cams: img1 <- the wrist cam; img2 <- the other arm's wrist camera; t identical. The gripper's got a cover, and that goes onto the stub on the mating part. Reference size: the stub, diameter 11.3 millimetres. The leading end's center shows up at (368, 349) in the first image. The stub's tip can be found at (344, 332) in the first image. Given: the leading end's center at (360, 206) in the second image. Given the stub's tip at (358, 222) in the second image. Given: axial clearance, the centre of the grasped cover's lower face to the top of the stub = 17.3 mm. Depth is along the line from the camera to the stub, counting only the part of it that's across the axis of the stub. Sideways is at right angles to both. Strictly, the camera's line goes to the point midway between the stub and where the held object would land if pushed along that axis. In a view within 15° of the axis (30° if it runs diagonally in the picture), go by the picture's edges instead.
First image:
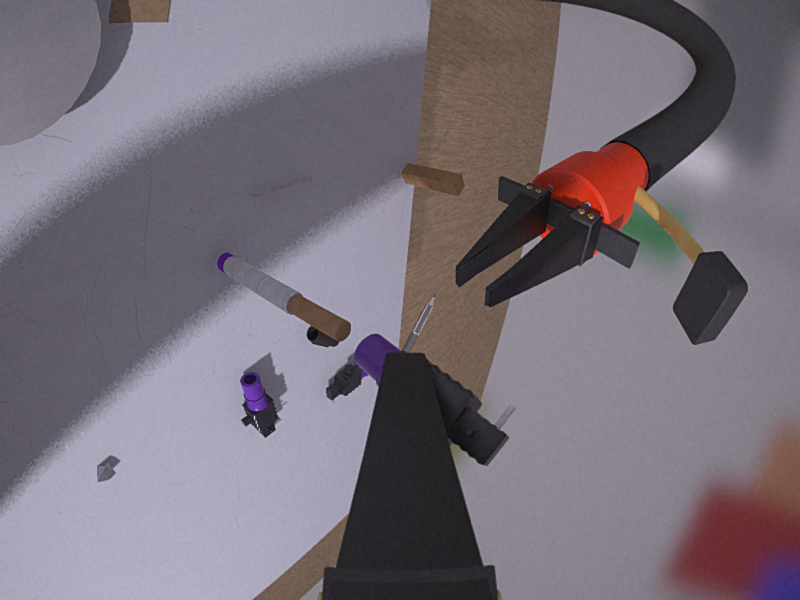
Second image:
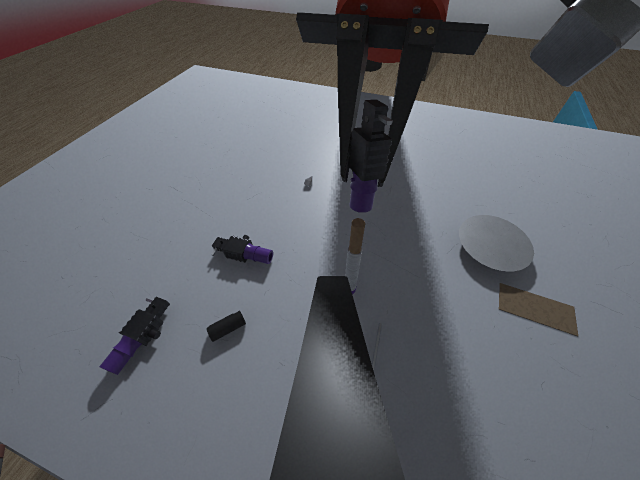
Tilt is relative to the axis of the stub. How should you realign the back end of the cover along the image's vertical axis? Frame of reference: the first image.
Tilt it up

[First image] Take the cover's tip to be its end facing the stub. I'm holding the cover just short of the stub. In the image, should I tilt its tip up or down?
Down

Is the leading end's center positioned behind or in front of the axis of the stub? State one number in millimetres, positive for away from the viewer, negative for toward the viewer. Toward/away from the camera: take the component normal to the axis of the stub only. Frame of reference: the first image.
-1.2

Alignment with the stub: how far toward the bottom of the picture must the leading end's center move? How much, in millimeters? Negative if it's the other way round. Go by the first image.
-1.6

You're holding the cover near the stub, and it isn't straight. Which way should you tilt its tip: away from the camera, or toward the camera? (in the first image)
toward

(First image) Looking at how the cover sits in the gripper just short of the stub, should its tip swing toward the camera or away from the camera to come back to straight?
Its tip should swing 6.9° toward the camera.

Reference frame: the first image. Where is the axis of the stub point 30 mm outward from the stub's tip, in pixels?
(393, 358)

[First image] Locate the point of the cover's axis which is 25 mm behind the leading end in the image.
(405, 379)

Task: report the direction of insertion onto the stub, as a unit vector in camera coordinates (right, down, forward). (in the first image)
[-0.80, -0.36, 0.48]

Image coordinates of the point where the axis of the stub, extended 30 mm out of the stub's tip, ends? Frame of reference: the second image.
(362, 195)

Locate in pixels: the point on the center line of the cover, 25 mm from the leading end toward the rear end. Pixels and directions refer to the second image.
(365, 177)

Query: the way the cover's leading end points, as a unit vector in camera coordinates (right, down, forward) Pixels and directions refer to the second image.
[-0.04, 0.75, 0.66]

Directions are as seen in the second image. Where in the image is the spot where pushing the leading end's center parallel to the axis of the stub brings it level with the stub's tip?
(358, 220)

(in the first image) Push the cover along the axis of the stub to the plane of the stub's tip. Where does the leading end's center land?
(341, 334)
